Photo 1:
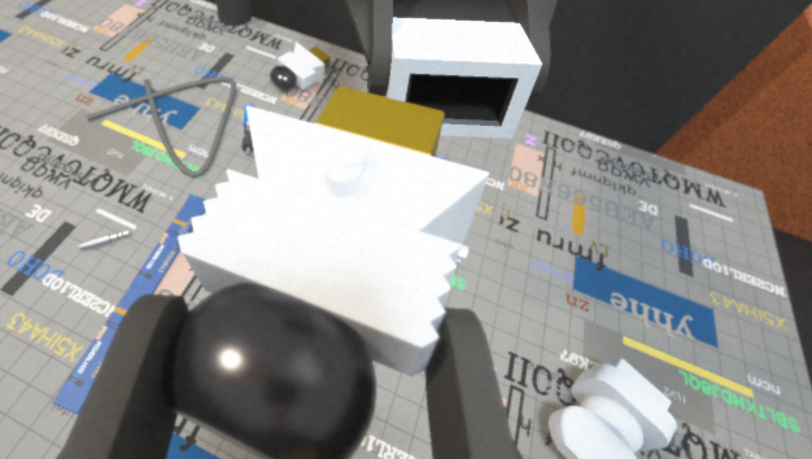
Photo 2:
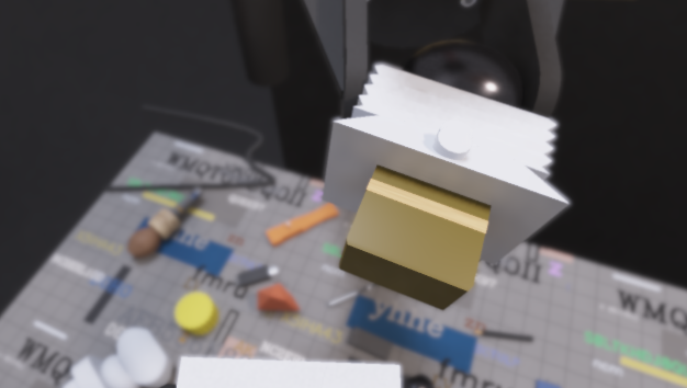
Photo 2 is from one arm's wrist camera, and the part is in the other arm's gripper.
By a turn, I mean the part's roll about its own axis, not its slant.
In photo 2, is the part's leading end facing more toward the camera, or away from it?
toward
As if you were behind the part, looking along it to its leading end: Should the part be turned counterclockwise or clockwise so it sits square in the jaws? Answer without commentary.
clockwise
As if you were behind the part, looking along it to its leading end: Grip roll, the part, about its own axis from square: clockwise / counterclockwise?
counterclockwise
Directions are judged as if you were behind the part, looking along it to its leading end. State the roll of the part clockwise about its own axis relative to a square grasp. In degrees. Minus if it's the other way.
-3
